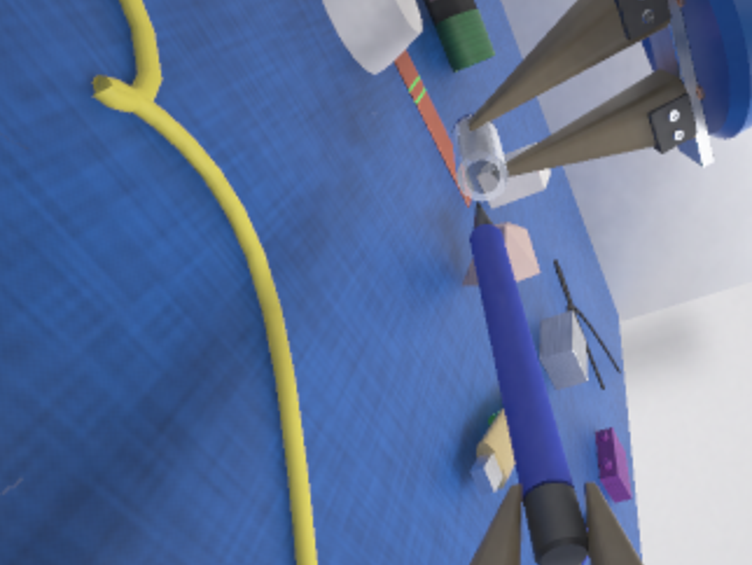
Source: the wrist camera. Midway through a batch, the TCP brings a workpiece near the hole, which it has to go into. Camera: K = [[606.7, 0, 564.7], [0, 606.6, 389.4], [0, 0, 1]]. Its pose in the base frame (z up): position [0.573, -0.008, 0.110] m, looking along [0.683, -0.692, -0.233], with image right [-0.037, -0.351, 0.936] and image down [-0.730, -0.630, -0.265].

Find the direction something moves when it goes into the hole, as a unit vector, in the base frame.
[0.99, 0.00, -0.15]
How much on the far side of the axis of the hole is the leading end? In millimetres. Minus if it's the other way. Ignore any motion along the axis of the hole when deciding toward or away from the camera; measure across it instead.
+8
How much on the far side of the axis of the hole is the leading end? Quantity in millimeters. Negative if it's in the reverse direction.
+8
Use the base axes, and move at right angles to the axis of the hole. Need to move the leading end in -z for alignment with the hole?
No
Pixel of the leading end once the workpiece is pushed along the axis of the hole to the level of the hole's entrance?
x=477, y=199
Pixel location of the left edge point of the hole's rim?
x=465, y=179
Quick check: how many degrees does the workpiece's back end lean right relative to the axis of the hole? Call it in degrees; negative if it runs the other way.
+2
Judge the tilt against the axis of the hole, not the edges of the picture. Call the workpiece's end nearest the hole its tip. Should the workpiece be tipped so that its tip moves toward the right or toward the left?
Its tip should move toward the right.
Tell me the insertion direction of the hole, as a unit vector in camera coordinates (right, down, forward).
[-0.18, -0.68, 0.71]
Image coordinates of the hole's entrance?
x=482, y=177
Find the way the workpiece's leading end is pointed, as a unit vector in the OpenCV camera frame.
[-0.21, -0.68, 0.70]
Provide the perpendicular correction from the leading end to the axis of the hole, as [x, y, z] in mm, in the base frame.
[0.9, 6.8, 5.6]
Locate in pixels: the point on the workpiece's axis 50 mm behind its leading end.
x=496, y=278
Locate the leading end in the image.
x=477, y=203
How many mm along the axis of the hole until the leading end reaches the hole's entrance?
3 mm
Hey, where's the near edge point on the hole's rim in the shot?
x=479, y=160
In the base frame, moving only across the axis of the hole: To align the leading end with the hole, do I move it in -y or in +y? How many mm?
+y, 7 mm
